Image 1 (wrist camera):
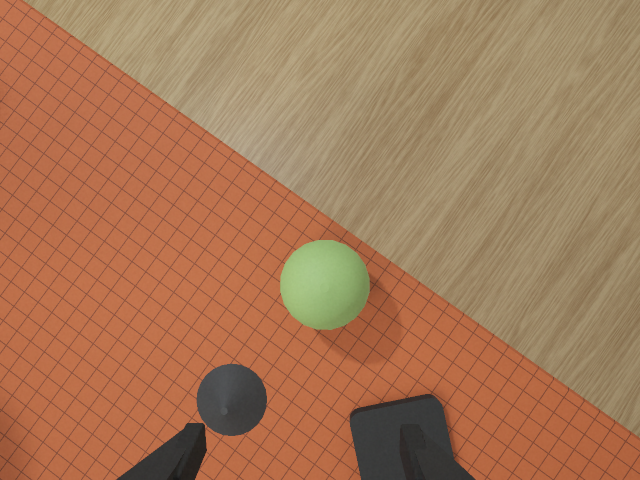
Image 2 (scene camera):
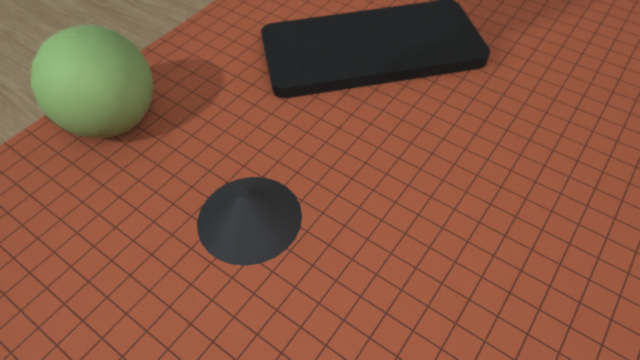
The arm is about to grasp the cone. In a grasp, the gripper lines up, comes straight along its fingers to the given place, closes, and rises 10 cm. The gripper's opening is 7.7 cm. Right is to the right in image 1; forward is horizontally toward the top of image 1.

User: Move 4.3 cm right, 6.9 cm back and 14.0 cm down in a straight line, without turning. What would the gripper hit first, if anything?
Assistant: The phone
